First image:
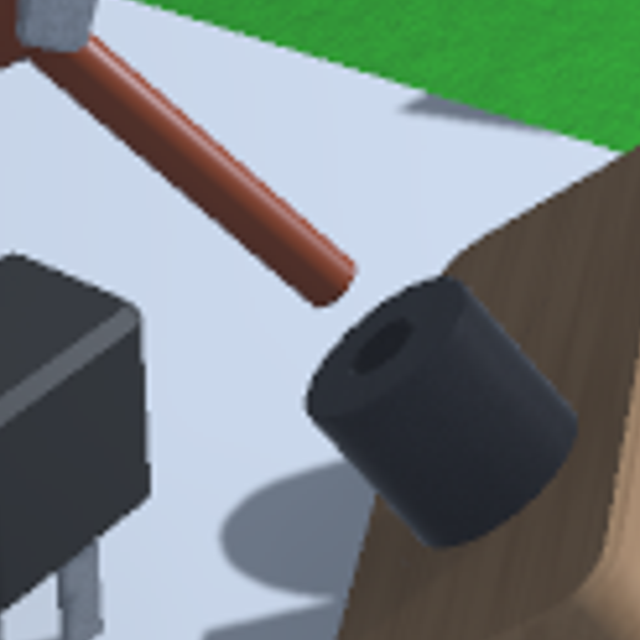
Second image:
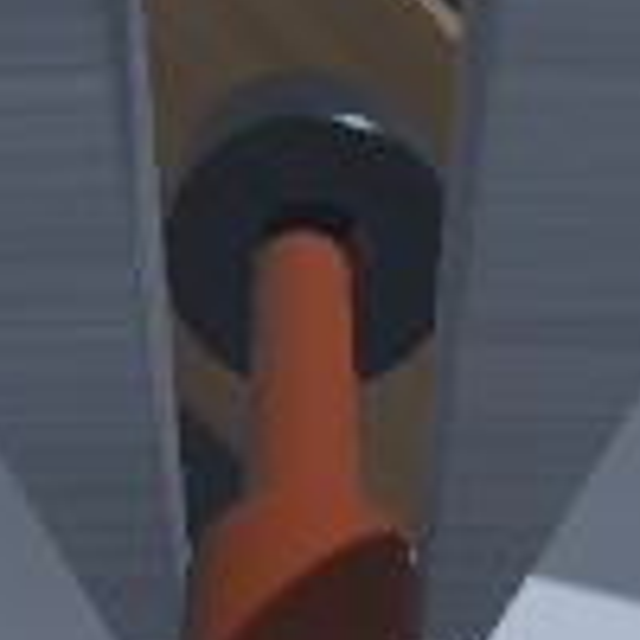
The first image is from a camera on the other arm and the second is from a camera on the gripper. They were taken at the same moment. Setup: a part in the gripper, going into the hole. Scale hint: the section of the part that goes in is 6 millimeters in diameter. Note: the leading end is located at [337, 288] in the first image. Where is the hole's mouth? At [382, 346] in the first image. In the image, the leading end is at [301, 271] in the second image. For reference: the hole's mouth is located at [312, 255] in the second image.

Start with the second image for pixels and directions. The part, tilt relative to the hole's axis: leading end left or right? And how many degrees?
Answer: right, 2°
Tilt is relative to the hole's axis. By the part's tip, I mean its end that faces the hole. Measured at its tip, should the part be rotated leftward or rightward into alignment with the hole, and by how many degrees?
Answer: Leftward, 2°
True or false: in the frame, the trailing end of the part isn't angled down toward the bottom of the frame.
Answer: False
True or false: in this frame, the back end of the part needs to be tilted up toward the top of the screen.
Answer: True
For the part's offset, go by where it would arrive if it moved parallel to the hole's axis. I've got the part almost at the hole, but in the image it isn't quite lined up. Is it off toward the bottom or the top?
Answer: top
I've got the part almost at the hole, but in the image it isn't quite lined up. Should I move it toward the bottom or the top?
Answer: bottom
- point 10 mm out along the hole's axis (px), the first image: [319, 275]
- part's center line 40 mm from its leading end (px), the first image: [39, 29]
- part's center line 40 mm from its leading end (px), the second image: [301, 579]
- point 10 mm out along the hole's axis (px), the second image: [317, 294]
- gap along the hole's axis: 7.3 mm
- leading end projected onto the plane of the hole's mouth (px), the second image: [298, 243]
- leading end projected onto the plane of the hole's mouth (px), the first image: [383, 339]
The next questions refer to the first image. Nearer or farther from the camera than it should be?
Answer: farther
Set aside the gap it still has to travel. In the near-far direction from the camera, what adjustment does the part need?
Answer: Move it nearer the camera.
